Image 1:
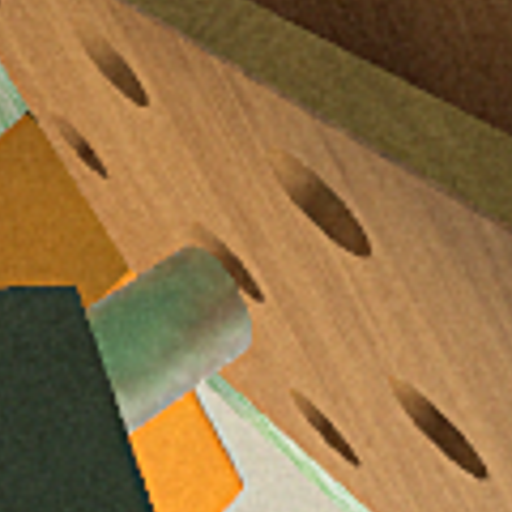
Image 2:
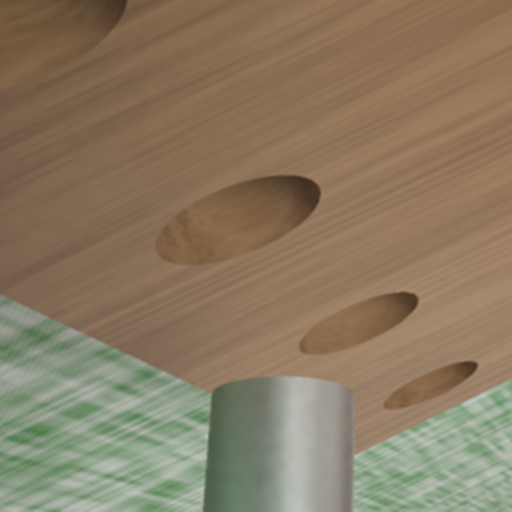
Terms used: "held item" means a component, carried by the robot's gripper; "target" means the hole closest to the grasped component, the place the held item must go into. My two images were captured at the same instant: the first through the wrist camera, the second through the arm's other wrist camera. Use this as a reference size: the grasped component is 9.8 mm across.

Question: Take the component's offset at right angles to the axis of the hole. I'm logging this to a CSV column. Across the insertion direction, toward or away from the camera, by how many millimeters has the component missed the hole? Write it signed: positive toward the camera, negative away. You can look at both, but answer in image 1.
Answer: 1

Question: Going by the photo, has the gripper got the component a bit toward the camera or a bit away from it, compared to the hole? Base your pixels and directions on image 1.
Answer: A bit toward the camera, 1 mm.

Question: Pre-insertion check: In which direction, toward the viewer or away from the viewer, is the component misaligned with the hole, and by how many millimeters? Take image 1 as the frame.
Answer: Toward the viewer, 1 mm

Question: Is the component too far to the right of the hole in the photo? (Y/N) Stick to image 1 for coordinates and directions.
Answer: N

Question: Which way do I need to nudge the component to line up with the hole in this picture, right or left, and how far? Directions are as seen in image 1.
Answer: Right, 1 mm

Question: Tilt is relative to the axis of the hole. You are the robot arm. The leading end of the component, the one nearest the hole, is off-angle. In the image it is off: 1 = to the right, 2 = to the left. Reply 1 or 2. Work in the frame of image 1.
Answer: 1

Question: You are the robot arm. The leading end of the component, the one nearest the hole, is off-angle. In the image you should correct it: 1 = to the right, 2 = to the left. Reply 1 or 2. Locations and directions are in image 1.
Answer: 2

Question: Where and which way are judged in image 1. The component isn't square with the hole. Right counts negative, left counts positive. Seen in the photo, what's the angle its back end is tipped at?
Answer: 10.1°

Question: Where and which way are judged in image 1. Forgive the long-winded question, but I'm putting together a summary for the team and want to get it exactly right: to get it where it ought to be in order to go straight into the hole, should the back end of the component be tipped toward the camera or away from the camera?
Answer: Away
